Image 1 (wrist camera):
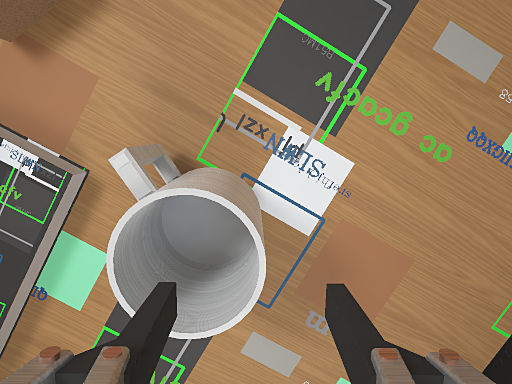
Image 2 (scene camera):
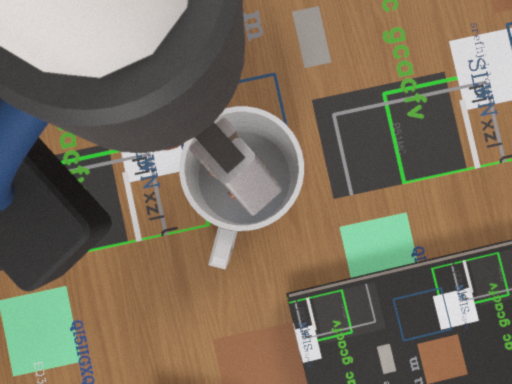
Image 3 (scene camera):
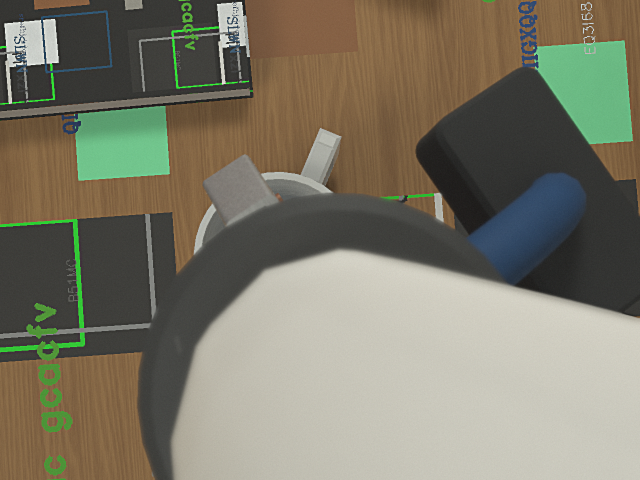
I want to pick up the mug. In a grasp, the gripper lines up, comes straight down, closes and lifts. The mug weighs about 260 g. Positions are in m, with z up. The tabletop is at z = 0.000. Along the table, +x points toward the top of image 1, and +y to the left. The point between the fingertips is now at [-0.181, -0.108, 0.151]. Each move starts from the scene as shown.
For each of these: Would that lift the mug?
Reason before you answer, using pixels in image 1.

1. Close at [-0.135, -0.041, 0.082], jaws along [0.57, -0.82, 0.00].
Open fingertips: [90, 191] and [171, 132]
Their height above the table: 0.082 m
Way in: clear.
The fingers overlap it by 0.008 m from their tips.
Width at the pads: 0.011 m
Once gripped, the pads press on it head-on.
Weight: about 260 g
Center of mass: [197, 226], 0.057 m horizontally from the middle of where it's gripped
The pads can hold that.
Answer: Yes.

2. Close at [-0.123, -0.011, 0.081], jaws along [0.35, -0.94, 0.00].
Open fingertips: [29, 159] and [123, 123]
Their height above the table: 0.081 m
Way in: clear.
Between the pads: nothing. They close 0.006 m to the side of it.
Answer: No.

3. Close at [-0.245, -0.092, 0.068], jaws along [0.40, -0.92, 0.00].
Open fingertips: [187, 344] and [267, 312]
Their height above the table: 0.068 m
Way in: clear.
Between the pads: nothing. They close 0.010 m to the side of it.
Answer: No.

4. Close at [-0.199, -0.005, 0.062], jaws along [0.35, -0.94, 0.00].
Open fingertips: [51, 274] and [131, 244]
Their height above the table: 0.062 m
Way in: a finger hits the mug at [107, 270].
Answer: No.

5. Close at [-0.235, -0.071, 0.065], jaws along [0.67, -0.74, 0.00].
Open fingertips: [163, 339] and [227, 285]
Their height above the table: 0.065 m
Way in: a finger hits the mug at [230, 323].
Answer: No.
